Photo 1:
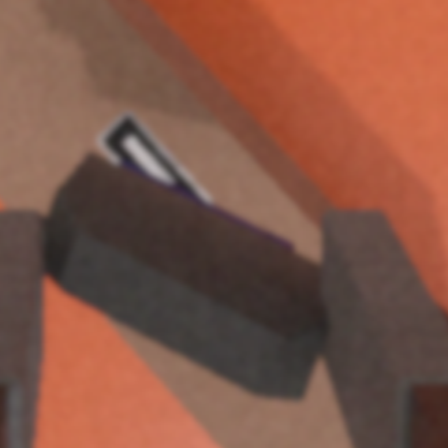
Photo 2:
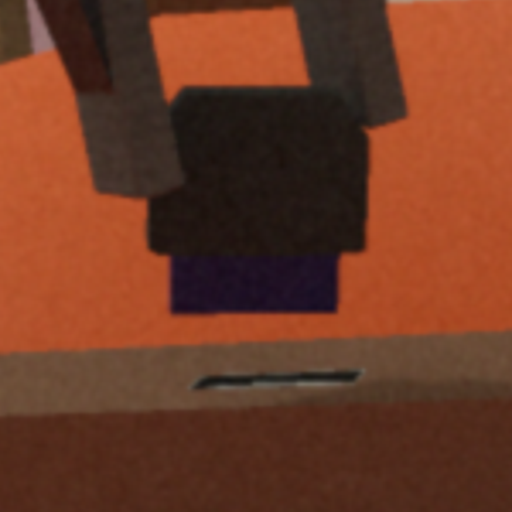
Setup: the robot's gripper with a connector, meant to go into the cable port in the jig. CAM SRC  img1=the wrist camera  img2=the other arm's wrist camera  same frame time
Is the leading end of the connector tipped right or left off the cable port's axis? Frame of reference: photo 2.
left

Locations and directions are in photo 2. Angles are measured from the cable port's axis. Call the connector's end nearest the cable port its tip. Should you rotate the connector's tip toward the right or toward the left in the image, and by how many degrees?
Toward the right, 9°

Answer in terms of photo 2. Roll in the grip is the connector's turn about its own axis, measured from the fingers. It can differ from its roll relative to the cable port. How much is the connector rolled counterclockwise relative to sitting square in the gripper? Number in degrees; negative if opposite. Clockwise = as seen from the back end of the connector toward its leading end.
-23

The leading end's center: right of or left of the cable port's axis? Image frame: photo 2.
left

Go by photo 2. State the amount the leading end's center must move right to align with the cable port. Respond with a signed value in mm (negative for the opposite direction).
+2.0

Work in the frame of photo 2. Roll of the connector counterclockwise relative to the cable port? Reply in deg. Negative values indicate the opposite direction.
+25

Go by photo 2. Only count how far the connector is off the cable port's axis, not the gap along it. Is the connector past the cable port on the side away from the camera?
No

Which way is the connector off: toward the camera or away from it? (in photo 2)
Toward the camera, 2.7 mm.

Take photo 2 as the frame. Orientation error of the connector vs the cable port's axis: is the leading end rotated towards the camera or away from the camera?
away

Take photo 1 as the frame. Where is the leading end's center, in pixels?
(199, 217)

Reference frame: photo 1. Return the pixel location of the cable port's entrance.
(174, 194)

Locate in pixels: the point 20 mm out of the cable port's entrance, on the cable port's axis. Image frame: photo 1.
(176, 262)

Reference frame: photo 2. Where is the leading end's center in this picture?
(253, 310)

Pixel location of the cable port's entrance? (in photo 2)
(276, 379)

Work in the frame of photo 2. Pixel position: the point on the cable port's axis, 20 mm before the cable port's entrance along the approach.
(258, 239)

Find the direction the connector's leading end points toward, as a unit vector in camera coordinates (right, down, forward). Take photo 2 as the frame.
[-0.04, 1.00, 0.03]

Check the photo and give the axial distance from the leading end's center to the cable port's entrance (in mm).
11.0 mm

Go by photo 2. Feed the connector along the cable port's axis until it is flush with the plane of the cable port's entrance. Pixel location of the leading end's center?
(263, 387)

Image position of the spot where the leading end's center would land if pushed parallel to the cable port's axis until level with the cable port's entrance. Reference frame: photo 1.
(196, 183)
